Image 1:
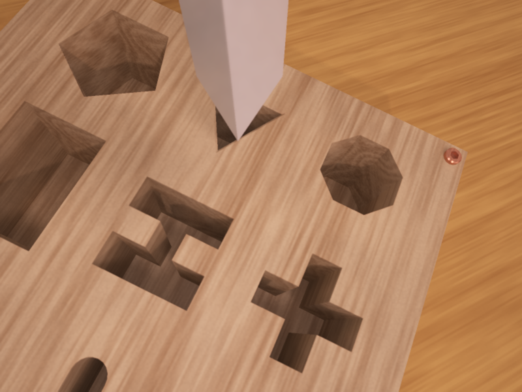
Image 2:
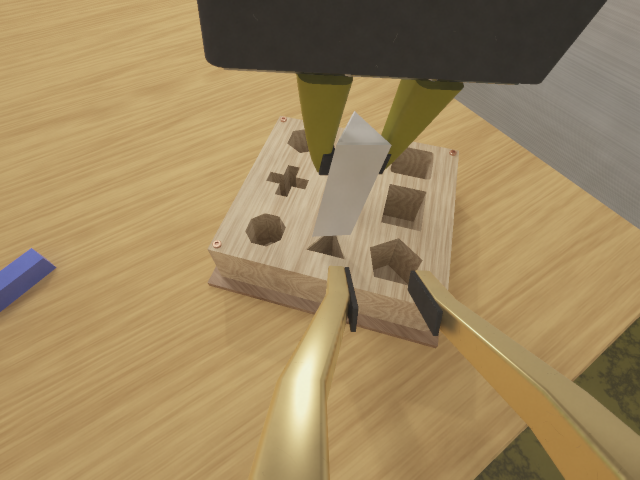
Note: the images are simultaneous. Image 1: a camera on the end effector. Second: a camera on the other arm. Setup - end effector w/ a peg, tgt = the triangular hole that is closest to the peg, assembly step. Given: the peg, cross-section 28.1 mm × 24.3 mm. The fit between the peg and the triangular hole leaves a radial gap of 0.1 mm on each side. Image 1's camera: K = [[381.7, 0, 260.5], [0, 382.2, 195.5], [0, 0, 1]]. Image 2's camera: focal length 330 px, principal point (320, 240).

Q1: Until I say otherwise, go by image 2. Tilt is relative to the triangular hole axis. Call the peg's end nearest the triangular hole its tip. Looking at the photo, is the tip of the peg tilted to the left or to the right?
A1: To the left.
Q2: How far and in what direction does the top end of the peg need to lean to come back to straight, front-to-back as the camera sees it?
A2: 2° away from the camera
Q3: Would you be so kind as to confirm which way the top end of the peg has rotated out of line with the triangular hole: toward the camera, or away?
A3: Toward
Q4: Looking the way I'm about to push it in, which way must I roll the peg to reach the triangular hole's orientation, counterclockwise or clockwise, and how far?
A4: Clockwise, 25°.
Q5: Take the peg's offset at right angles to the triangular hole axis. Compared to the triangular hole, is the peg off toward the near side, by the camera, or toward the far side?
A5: Toward the far side, 4.7 mm.
